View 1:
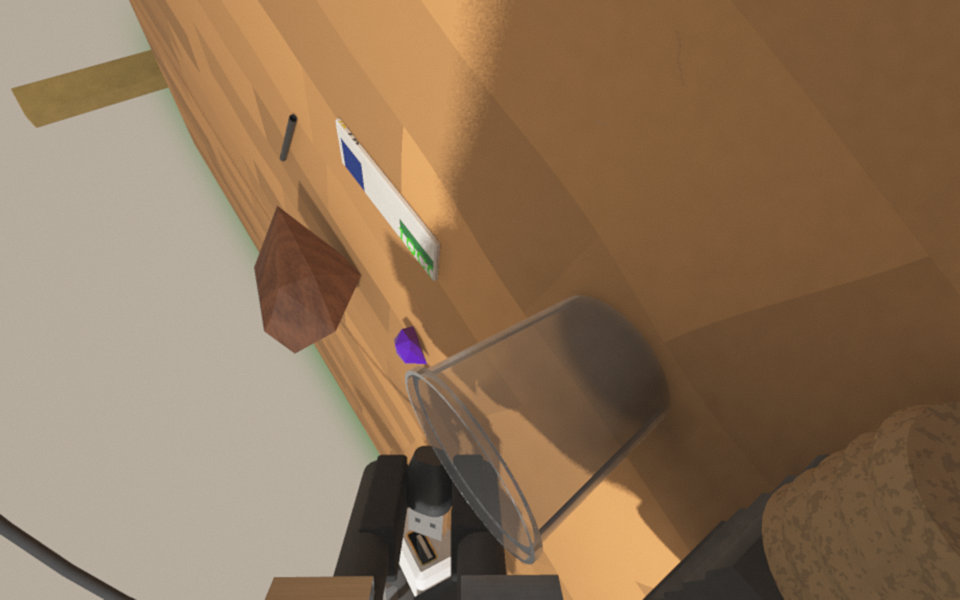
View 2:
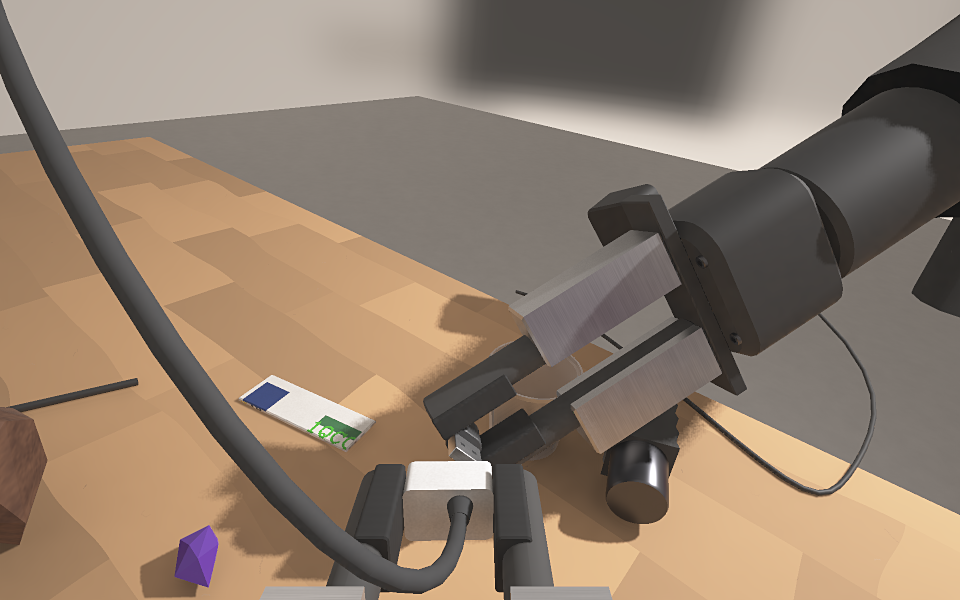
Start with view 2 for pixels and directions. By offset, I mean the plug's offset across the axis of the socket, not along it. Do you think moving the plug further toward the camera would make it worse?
No
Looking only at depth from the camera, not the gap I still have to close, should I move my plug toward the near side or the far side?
Toward the near side.
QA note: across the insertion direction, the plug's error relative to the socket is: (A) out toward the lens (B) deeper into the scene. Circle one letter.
B
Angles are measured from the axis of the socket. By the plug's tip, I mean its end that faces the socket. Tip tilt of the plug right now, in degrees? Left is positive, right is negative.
-4°
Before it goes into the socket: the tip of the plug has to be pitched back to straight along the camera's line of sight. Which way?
Away from the lens
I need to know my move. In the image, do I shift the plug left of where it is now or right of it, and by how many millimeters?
Left of it, 1.6 mm
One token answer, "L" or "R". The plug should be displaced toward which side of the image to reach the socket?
L
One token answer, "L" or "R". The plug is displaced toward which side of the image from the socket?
R
